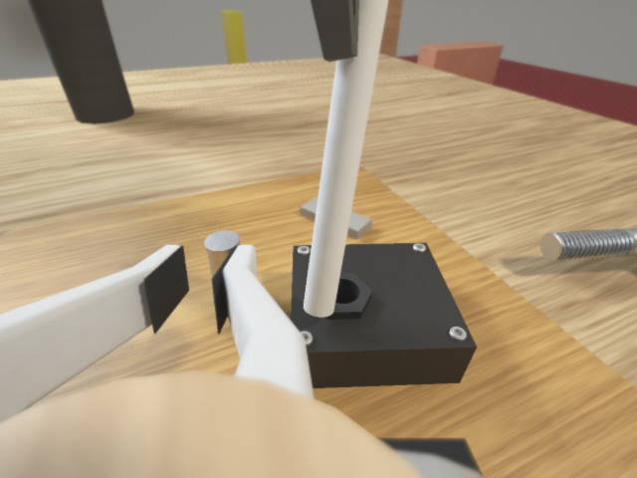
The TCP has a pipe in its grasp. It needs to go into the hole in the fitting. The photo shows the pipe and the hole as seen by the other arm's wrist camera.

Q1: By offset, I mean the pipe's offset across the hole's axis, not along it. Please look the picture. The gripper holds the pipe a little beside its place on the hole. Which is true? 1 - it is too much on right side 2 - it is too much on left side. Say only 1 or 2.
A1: 2
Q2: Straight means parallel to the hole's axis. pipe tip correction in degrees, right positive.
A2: 6
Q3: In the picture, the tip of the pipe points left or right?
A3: left
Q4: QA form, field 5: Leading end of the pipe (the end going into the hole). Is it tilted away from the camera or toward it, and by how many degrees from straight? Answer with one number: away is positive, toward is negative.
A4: -16°
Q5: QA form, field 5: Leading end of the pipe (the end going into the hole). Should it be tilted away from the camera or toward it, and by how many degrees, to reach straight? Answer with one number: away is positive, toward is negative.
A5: 16°
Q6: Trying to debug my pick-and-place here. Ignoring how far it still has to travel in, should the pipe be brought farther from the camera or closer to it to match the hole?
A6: Farther
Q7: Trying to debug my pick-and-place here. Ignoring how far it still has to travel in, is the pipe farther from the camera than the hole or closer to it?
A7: Closer
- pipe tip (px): (318, 307)
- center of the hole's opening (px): (342, 290)
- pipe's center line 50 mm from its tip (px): (338, 181)
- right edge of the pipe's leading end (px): (333, 310)
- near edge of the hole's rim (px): (342, 303)
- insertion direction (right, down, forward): [0.00, 0.80, 0.60]
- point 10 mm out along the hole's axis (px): (343, 273)
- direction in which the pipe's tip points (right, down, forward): [-0.13, 0.92, 0.36]
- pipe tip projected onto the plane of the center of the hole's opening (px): (318, 312)
